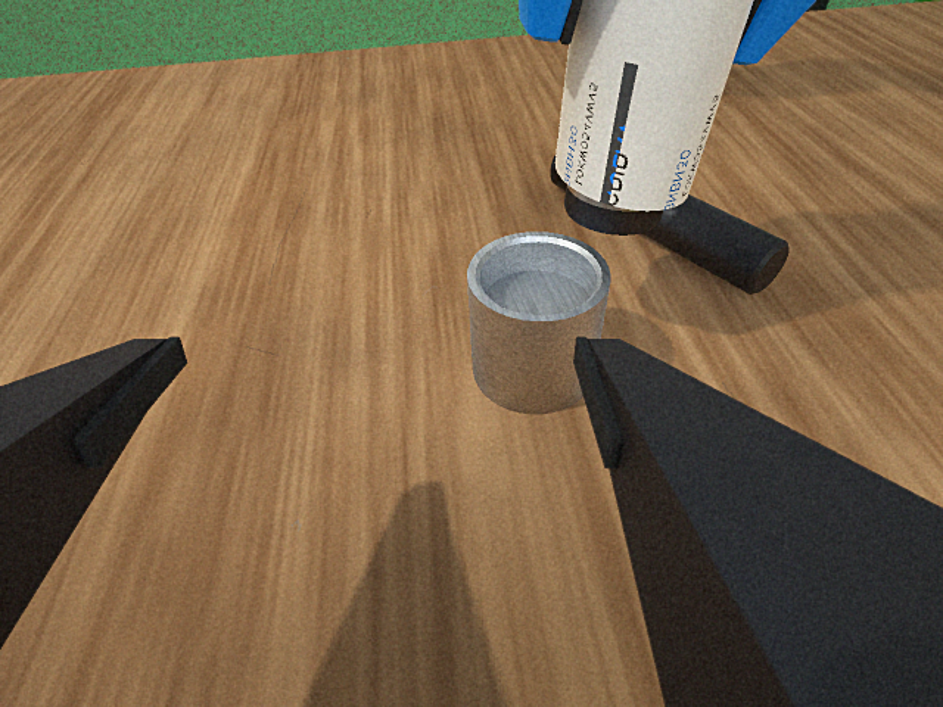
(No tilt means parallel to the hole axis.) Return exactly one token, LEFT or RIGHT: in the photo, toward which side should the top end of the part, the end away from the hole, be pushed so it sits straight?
LEFT

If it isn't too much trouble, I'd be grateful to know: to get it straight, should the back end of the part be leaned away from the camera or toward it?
Toward

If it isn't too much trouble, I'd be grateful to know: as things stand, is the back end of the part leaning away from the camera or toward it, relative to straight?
Away

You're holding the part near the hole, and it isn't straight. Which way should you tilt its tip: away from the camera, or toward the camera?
away

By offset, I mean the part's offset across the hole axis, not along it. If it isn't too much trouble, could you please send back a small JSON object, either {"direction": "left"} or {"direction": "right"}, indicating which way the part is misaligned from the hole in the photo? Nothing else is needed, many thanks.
{"direction": "right"}

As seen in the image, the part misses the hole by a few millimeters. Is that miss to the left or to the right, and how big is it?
To the right, 15.4 mm

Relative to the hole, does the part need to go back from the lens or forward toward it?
Forward toward the lens, 21.0 mm.

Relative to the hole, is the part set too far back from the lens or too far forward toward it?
Too far back from the lens, 21.0 mm.

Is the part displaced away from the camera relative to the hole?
Yes
